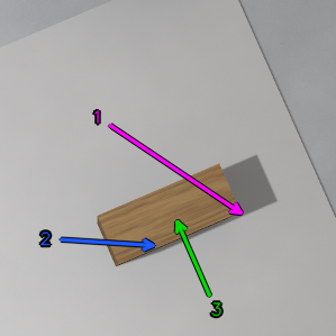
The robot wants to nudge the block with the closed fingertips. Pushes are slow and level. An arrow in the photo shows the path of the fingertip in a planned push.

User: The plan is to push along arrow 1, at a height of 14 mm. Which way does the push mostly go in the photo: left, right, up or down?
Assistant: right

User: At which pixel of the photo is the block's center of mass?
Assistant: (164, 217)

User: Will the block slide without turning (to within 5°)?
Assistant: No
